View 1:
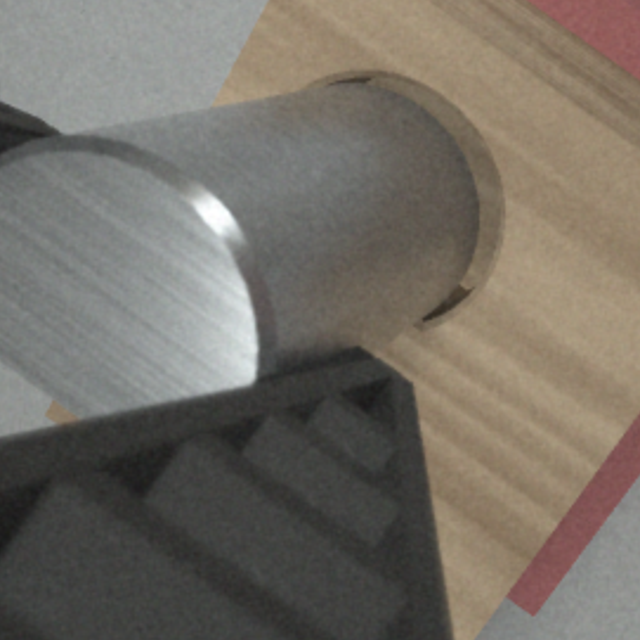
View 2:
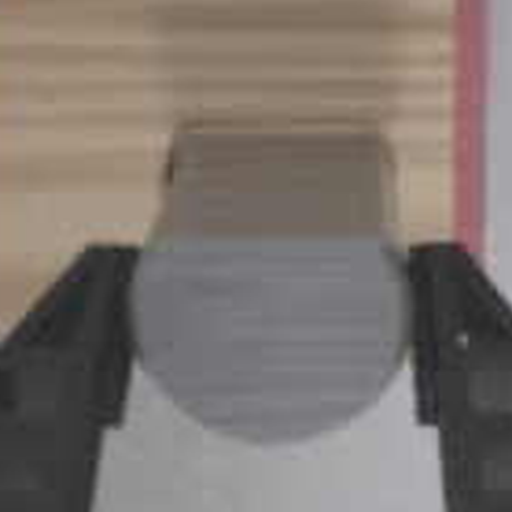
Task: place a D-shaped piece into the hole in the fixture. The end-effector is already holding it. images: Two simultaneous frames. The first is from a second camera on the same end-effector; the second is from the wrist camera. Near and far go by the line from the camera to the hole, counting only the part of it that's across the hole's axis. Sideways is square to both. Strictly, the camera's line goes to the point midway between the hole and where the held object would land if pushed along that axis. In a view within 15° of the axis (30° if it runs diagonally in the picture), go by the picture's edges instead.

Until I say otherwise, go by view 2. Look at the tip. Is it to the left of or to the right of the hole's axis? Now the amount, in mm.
Right, 0.7 mm
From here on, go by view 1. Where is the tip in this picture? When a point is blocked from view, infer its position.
[364, 206]
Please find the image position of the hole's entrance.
[375, 206]
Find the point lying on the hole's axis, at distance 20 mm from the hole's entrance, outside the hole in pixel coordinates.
[302, 239]
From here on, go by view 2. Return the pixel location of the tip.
[282, 195]
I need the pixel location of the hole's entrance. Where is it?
[278, 193]
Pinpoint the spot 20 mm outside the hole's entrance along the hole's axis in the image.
[273, 232]
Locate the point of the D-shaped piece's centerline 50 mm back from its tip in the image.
[270, 308]
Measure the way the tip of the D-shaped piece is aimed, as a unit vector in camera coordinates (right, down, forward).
[-0.03, -0.19, 0.98]
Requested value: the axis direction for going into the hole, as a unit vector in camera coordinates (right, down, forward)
[-0.03, -0.19, 0.98]
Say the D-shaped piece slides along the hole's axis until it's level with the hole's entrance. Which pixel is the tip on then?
[283, 192]
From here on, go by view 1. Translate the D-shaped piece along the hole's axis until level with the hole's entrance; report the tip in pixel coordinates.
[370, 204]
